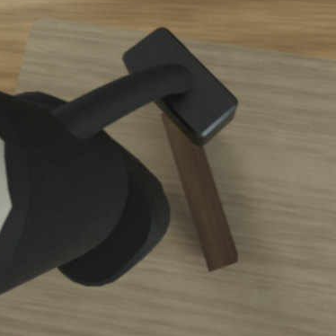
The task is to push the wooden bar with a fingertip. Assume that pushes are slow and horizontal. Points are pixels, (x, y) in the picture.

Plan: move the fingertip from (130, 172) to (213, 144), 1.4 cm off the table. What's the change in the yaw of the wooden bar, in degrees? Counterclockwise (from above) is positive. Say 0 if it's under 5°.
-36
